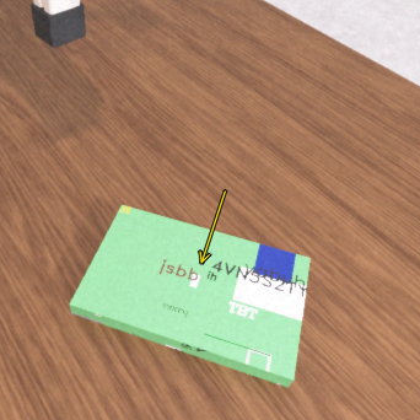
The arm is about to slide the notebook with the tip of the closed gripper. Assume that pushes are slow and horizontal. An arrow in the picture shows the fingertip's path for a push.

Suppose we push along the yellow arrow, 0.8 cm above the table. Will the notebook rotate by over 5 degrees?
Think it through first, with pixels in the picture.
The push goes from (225, 191) to (201, 262).
In the picture, it goes mostly down.
The center of mass is at (194, 284).
The push's line passes through the center of mass.
Pushing down, through the center of mass, slides it with almost no turn.
Answer: No.
